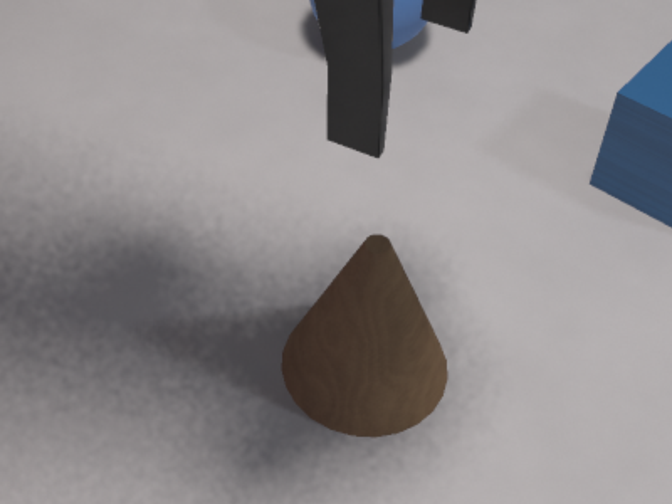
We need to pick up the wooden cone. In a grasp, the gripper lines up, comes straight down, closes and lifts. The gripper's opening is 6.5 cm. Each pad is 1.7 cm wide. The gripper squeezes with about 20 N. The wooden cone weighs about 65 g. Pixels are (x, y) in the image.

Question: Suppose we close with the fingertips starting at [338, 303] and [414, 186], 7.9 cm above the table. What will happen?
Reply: The fingers miss it, and close on air.
